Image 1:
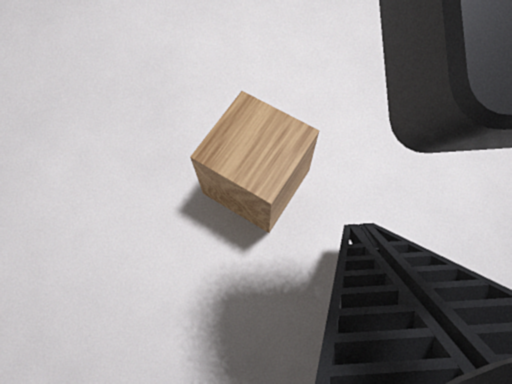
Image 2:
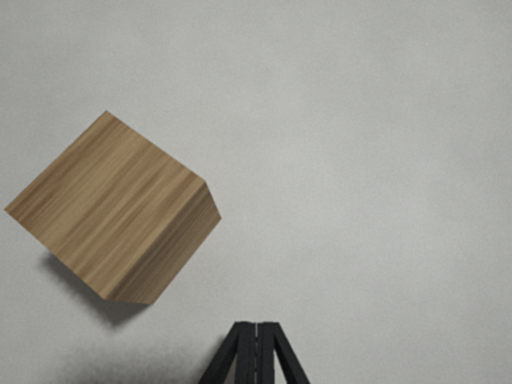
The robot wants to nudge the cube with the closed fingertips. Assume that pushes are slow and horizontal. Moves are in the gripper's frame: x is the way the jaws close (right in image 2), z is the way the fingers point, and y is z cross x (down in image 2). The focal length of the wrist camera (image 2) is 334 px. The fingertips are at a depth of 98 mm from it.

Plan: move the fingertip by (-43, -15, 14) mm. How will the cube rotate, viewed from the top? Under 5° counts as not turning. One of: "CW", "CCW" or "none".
CW

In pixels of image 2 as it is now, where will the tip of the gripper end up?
(122, 256)

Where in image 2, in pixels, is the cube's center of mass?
(131, 214)
